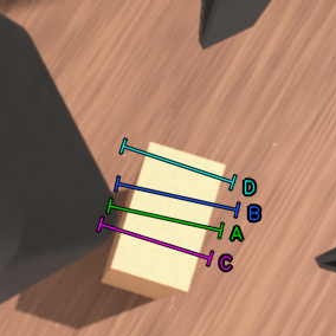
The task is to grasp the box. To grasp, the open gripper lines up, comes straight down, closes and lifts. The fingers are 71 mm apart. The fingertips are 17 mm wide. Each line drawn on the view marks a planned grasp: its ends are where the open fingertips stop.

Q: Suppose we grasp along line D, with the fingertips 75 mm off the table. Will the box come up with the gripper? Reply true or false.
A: true
